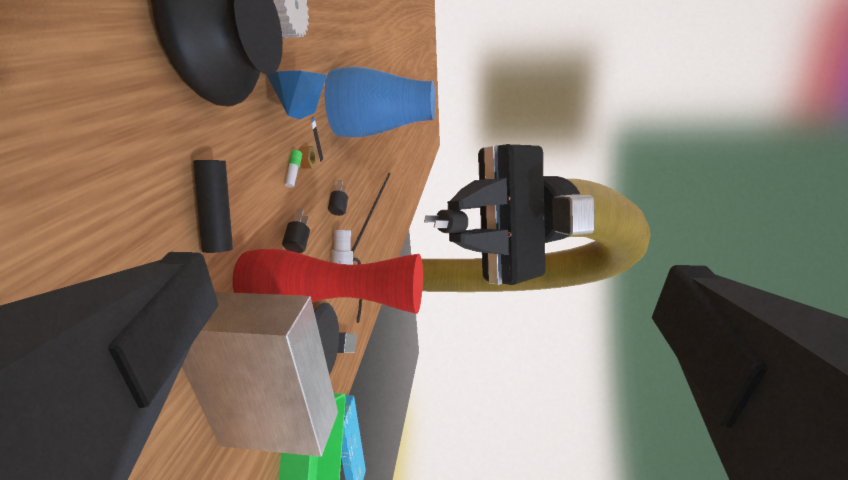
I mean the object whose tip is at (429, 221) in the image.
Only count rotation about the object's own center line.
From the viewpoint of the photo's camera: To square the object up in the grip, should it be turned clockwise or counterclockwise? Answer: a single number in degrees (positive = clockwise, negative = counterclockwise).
-18.6
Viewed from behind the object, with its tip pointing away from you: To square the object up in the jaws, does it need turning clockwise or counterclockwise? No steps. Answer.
clockwise
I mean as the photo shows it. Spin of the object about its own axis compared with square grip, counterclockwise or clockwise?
clockwise
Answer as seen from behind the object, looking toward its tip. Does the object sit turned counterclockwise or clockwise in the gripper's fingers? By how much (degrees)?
counterclockwise, 18.6 degrees
